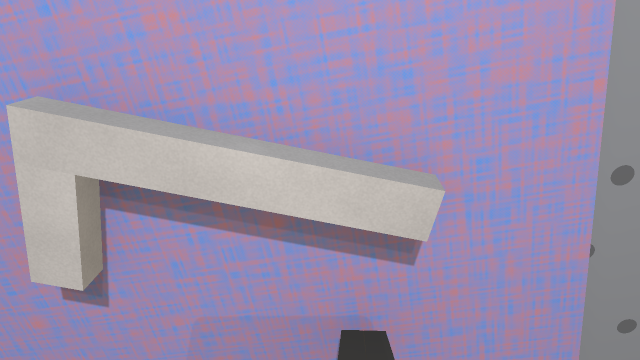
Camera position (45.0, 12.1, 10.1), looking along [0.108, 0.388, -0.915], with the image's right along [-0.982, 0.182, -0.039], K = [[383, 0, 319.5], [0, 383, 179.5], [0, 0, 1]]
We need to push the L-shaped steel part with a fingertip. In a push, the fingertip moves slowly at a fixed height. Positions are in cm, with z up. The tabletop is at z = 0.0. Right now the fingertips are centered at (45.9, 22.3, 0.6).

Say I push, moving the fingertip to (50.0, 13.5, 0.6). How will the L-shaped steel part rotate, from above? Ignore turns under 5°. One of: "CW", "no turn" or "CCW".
CCW

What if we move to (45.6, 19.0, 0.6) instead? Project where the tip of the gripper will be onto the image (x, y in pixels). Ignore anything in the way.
(356, 266)
